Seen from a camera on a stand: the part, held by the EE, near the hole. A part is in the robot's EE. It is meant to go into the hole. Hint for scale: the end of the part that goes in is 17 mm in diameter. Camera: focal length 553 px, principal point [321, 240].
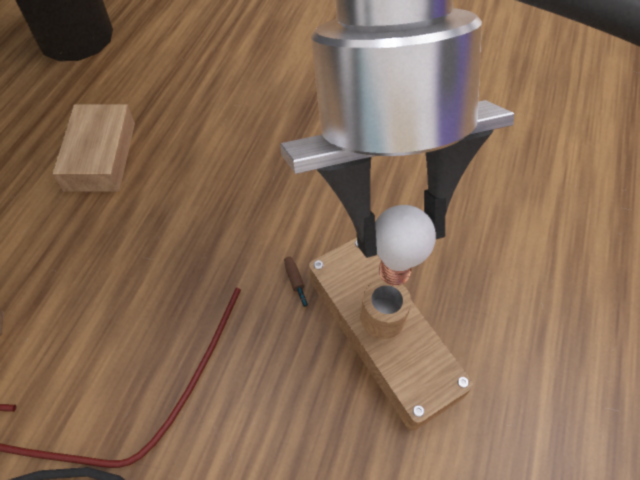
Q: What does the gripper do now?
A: It's lined up and straight, so slide it straight in.
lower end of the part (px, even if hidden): [394, 272]
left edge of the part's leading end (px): [380, 268]
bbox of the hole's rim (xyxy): [371, 285, 403, 314]
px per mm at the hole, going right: 1.7
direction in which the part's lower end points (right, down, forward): [-0.01, 0.53, 0.85]
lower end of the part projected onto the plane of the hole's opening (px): [387, 299]
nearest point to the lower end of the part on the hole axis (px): [394, 272]
